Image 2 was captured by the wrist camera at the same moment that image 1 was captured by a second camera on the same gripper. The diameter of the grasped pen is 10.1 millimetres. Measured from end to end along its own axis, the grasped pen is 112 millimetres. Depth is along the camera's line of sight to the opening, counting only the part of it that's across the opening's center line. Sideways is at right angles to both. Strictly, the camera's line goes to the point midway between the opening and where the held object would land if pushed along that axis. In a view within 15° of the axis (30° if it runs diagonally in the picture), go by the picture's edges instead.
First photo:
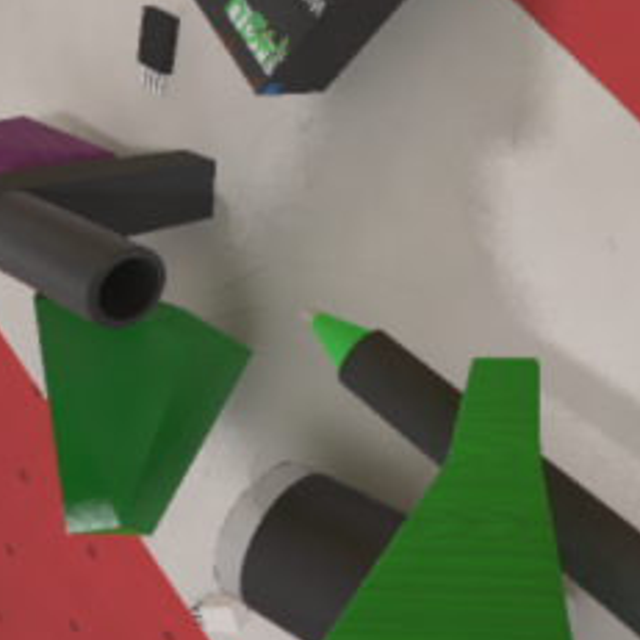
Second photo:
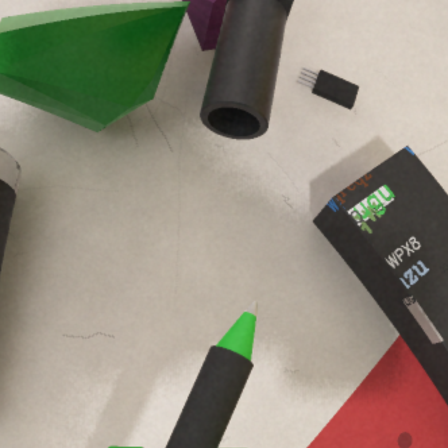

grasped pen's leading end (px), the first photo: (303, 308)
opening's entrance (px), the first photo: (129, 288)
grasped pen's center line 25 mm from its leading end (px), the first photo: (417, 401)
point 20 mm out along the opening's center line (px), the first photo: (200, 324)
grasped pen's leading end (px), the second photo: (255, 301)
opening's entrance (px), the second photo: (233, 122)
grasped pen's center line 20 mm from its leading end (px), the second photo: (219, 383)
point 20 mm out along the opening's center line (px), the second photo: (219, 191)
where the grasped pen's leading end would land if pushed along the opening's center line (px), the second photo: (285, 132)
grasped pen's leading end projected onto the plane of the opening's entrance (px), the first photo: (125, 229)
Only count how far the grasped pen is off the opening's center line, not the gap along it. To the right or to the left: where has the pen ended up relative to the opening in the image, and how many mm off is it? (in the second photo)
To the right, 13 mm
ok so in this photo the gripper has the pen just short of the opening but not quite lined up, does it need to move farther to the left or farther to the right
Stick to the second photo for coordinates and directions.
farther to the left
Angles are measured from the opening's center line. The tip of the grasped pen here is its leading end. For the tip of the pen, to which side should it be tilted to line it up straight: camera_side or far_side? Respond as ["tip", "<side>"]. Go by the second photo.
["tip", "camera_side"]
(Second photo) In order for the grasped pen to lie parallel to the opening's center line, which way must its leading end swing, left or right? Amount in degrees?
12° left
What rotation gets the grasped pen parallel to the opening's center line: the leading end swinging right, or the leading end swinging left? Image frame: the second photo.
left
